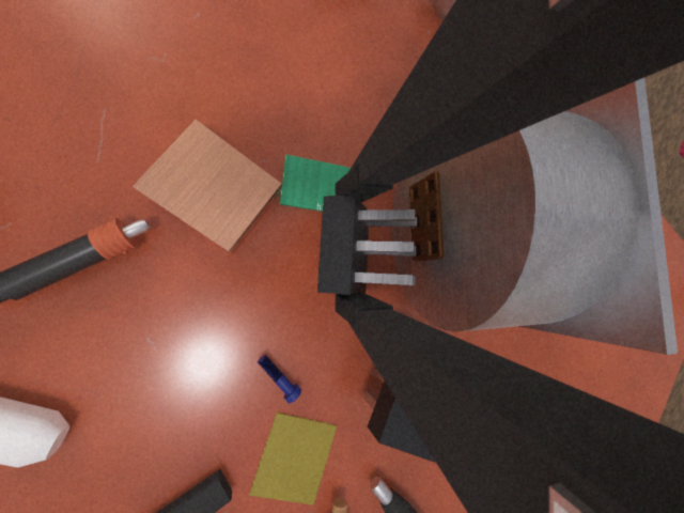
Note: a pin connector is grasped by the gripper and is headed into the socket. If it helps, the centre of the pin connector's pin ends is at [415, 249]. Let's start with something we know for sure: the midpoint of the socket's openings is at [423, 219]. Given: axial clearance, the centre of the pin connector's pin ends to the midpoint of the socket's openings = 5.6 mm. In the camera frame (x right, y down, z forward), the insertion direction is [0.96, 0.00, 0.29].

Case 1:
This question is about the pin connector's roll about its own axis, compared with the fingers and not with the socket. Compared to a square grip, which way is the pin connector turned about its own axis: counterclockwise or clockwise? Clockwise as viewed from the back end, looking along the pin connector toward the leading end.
Counterclockwise

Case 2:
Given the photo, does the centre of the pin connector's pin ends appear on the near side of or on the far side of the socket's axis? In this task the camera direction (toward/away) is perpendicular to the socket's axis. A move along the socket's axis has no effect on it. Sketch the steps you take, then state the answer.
Leading end at [415, 249], socket at [423, 219]
Gap along the axis ≈ 5.6 mm
Pushed straight in, it lands at [427, 249]
Its miss has a component of 5.5 px to the near side
Scale that way ≈ 1.35 px/mm
Offset = 5.5 / 1.35 = 4.1 mm
Answer: Near side

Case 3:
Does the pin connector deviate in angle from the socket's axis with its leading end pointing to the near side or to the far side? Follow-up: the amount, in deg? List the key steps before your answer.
If it were straight, the pin connector would be seen about 61° from end-on
It's seen about 94° from end-on
Its back end leans 94 - 61 = 33° to the far side, so its leading end points to the near side
Answer: Near side, 33°

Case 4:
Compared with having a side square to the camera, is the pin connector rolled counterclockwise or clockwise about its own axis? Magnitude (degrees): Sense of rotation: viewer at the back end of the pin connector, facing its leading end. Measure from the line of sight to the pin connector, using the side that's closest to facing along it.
Counterclockwise, 7°
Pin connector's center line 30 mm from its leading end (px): [341, 247]
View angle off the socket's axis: 59°
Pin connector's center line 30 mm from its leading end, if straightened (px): [340, 249]
